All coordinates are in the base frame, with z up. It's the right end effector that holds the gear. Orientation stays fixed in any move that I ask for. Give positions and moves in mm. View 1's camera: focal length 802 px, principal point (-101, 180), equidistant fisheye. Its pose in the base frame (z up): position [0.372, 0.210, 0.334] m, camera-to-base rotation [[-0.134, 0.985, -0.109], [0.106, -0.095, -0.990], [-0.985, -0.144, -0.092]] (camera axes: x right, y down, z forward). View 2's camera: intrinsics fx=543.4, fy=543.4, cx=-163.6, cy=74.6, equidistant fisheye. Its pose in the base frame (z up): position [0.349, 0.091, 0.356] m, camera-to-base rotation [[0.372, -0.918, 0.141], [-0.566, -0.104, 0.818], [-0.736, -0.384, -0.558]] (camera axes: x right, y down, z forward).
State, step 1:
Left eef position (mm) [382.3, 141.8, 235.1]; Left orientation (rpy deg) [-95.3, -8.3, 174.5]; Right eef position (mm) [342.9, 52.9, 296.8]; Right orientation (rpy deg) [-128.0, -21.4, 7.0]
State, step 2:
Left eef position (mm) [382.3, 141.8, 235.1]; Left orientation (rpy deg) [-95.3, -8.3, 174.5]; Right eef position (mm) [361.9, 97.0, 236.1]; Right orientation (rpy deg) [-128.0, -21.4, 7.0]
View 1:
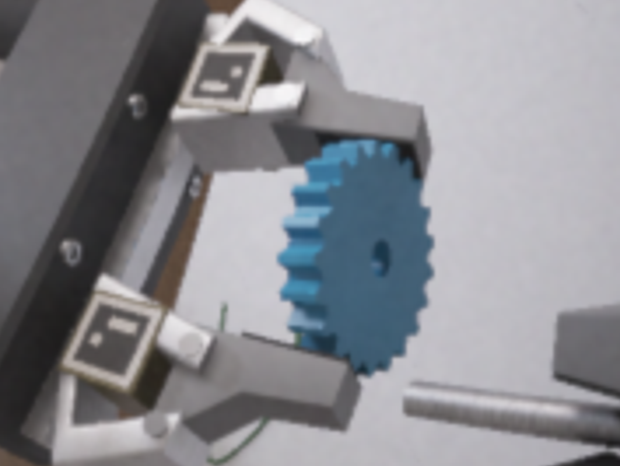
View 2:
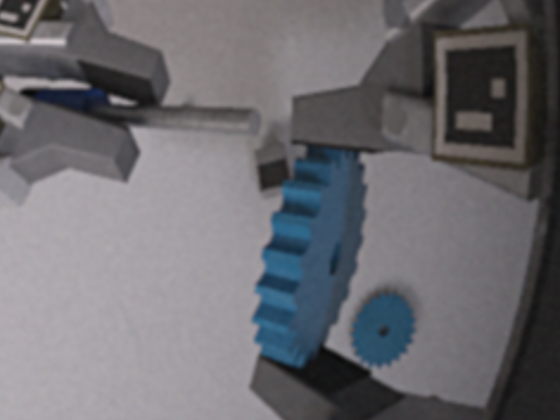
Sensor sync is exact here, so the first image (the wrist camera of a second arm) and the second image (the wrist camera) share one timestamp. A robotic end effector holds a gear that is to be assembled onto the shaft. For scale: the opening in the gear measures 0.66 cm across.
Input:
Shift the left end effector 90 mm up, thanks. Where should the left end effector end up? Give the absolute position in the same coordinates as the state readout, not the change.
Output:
[382.3, 141.8, 325.1]

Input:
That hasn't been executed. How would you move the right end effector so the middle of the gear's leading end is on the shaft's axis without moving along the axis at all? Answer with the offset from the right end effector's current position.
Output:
[22.2, 2.5, 8.1]
